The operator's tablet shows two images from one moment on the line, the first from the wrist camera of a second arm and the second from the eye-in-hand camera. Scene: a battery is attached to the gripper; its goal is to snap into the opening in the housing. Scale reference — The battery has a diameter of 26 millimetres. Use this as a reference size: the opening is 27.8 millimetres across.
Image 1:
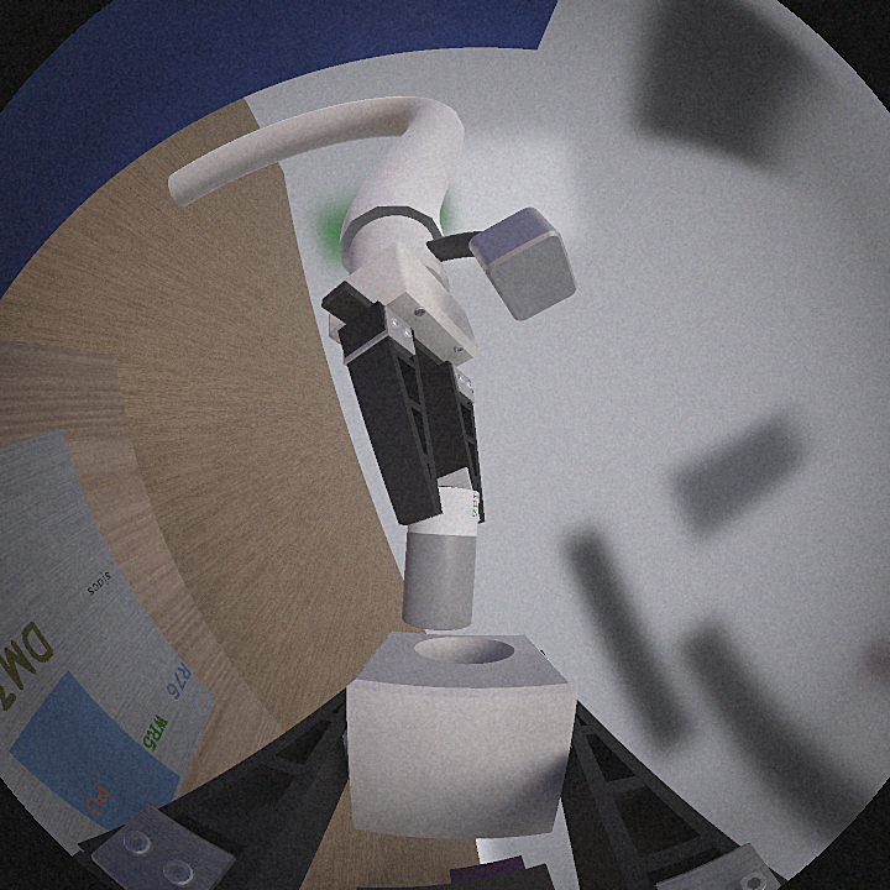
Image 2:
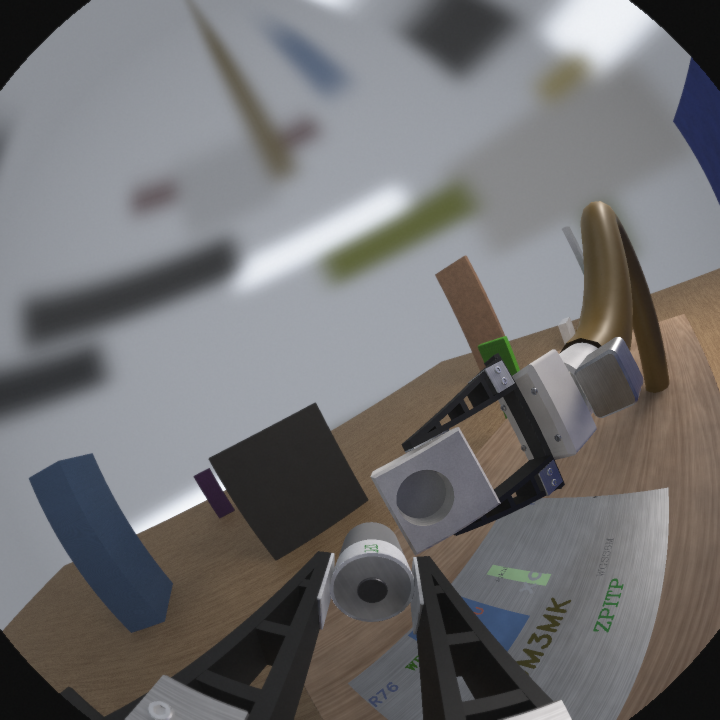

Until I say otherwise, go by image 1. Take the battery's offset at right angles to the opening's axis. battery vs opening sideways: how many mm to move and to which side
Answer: 9 mm, right
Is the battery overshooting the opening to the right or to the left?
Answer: left
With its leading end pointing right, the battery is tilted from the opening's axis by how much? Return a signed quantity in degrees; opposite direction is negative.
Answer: -1
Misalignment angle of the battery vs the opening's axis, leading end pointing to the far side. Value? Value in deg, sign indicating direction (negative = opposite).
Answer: 3
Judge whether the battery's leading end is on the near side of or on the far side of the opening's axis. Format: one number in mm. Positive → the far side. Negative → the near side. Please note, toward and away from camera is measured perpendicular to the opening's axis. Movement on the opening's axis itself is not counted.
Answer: 34
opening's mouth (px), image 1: (464, 648)
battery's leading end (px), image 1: (436, 621)
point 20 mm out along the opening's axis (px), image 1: (467, 580)
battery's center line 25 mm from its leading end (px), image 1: (440, 556)
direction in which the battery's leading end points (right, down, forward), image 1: [-0.06, 0.97, -0.24]
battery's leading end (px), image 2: (370, 547)
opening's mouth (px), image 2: (425, 498)
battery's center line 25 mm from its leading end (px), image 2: (371, 564)
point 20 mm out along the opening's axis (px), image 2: (433, 505)
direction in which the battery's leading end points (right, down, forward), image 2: [0.03, 0.38, 0.93]
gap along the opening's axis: 1 mm
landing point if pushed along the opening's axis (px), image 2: (370, 546)
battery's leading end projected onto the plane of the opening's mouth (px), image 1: (436, 623)
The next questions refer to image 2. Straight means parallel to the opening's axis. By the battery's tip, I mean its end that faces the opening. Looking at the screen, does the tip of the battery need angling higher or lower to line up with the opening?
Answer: Higher
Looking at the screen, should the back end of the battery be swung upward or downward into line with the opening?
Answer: downward
